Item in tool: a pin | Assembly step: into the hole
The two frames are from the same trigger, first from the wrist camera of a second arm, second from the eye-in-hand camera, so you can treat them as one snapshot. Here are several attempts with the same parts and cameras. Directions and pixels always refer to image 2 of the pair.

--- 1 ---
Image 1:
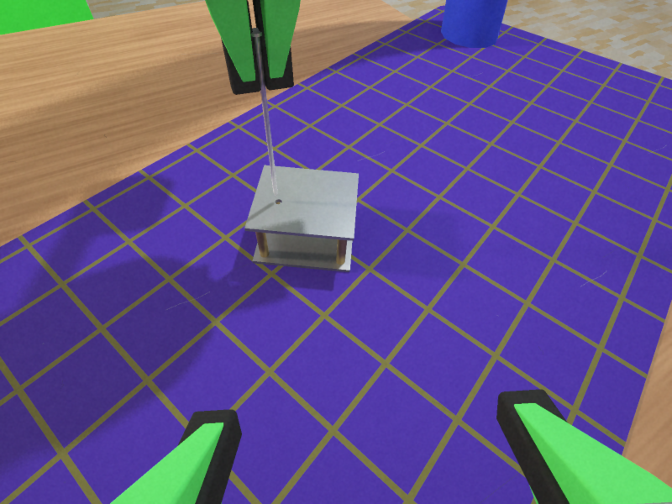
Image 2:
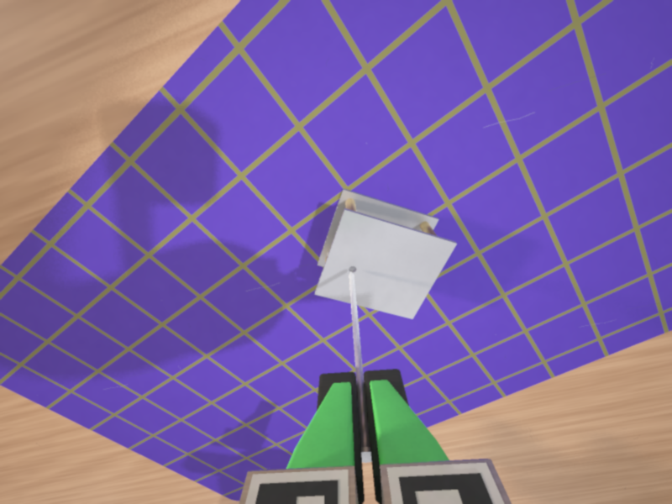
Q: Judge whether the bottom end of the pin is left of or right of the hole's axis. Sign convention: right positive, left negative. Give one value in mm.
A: -0.8
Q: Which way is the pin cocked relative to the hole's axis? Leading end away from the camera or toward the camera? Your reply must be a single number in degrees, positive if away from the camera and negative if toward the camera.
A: 0.0
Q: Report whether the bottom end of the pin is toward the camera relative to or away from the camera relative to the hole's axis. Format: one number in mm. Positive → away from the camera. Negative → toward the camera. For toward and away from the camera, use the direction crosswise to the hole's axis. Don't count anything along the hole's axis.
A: -0.8
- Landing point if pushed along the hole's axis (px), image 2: (350, 268)
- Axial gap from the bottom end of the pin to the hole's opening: 3.0 mm

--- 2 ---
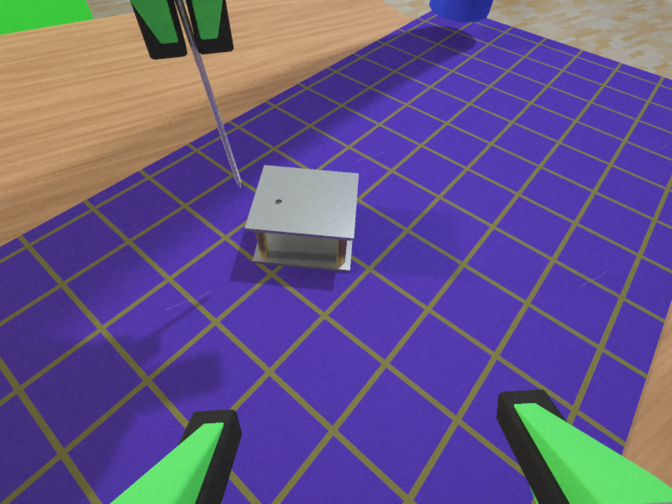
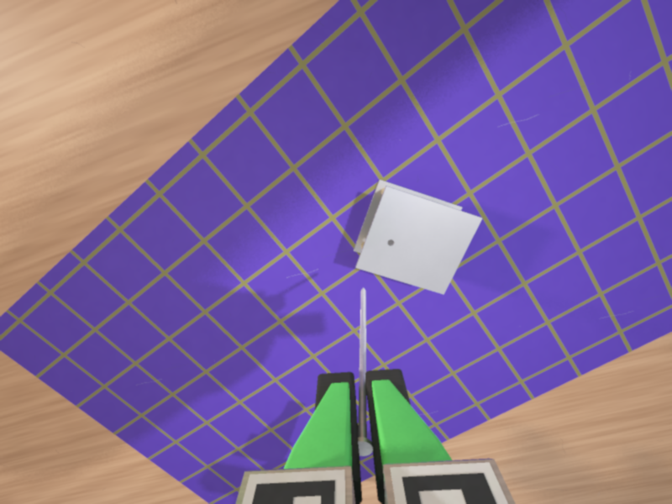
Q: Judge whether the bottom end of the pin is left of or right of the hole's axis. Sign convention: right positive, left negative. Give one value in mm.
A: -19.5
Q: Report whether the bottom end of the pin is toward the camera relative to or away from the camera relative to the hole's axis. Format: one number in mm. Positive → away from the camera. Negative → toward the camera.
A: 8.1
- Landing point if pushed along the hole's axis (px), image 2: (360, 266)
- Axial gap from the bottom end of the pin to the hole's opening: 25.3 mm

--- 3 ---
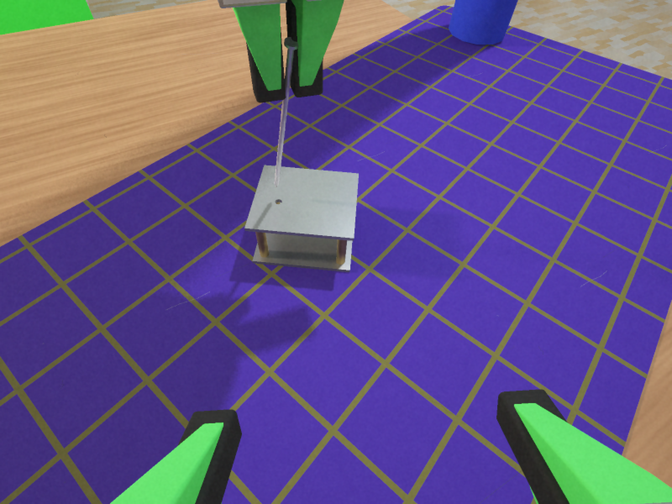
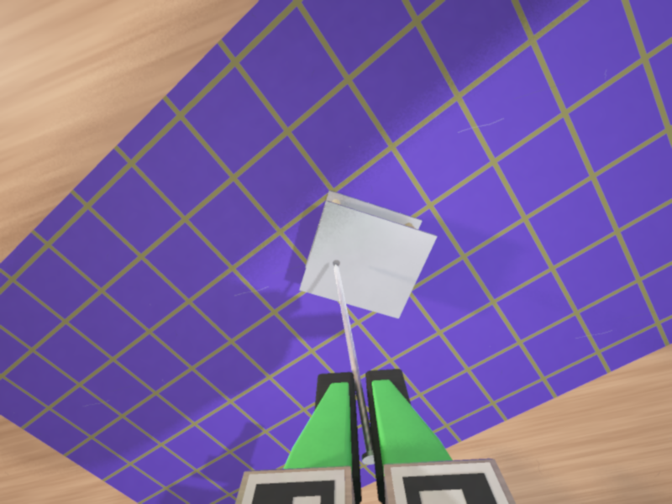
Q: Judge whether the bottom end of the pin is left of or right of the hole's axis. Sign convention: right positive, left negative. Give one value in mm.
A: -0.3
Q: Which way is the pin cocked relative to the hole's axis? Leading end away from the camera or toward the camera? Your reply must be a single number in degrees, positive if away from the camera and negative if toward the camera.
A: -12.1
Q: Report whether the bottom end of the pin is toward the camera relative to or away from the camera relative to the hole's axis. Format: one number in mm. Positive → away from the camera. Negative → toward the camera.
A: -2.5
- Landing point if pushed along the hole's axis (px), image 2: (335, 258)
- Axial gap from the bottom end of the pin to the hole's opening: 7.5 mm

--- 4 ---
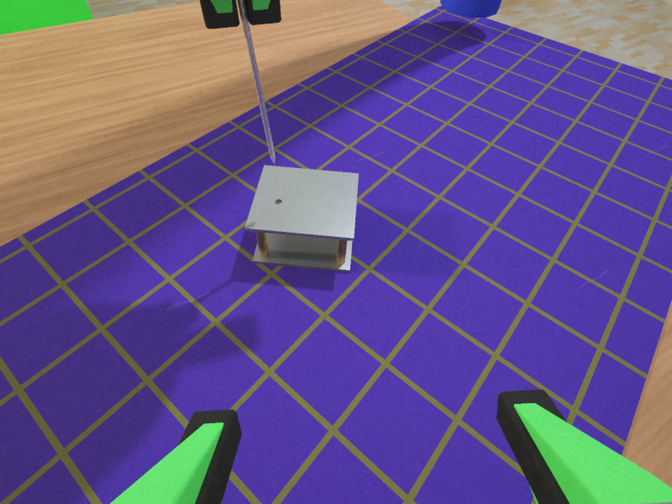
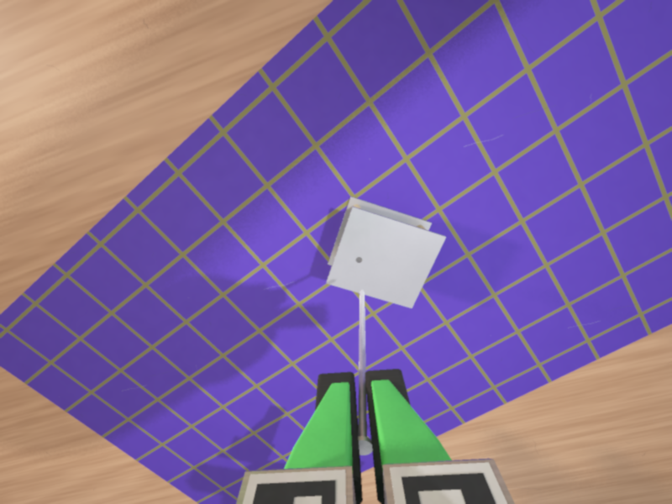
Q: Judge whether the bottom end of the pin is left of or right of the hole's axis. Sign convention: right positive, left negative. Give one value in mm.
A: -0.7
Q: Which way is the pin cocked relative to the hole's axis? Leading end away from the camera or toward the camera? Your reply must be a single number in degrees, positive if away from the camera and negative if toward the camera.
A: 1.8
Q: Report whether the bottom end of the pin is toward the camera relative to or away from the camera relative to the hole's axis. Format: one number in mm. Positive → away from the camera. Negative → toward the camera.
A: 3.4
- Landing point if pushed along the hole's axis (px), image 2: (358, 265)
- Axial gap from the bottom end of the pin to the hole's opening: 27.5 mm

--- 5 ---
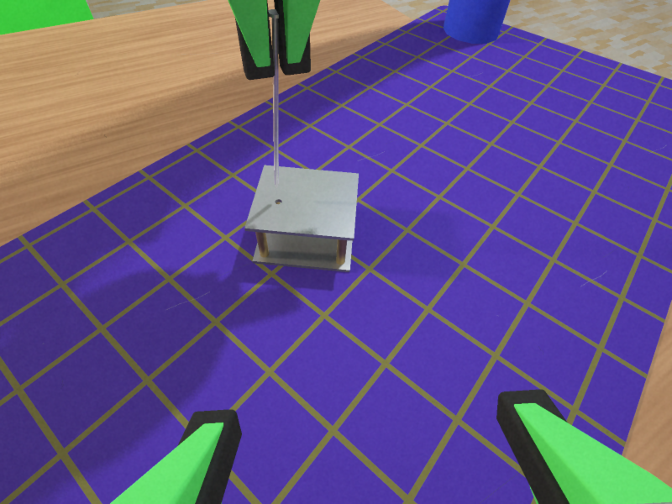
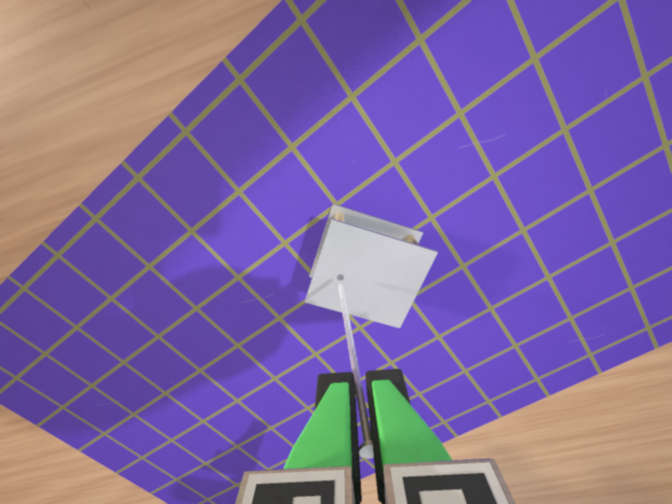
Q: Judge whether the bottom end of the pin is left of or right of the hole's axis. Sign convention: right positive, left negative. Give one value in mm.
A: -0.1
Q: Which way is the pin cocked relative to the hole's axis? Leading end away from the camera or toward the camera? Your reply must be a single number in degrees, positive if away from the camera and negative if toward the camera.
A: 0.2
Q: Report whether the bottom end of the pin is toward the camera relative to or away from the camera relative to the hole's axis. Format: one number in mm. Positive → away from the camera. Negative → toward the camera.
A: -1.4
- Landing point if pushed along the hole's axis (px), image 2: (340, 274)
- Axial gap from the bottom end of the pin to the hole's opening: 8.2 mm

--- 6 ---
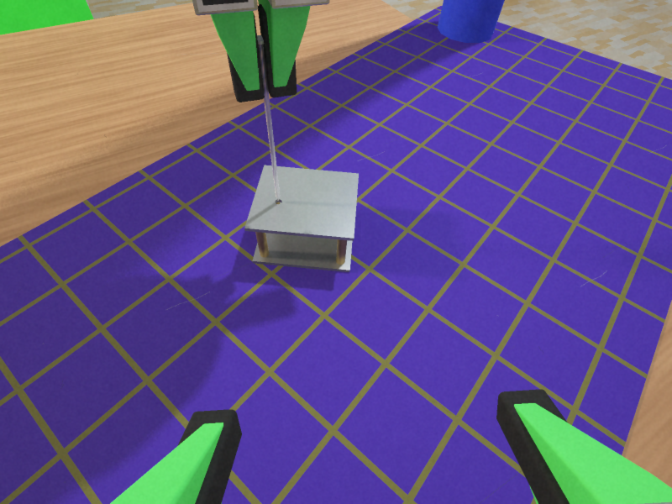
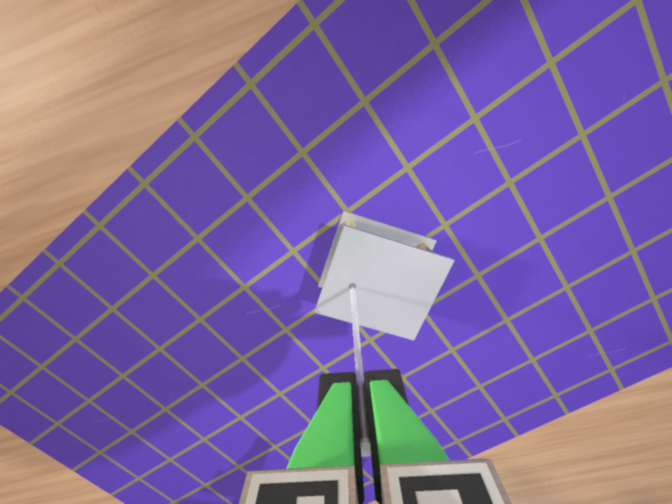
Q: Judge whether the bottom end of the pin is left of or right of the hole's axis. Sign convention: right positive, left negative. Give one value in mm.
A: 0.0
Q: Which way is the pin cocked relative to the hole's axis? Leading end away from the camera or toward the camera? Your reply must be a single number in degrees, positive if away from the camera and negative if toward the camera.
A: 0.0
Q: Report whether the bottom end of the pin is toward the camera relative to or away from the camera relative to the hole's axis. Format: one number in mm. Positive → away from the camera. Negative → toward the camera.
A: 0.0
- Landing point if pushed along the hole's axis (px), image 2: (352, 286)
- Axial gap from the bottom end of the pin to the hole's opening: 0.8 mm
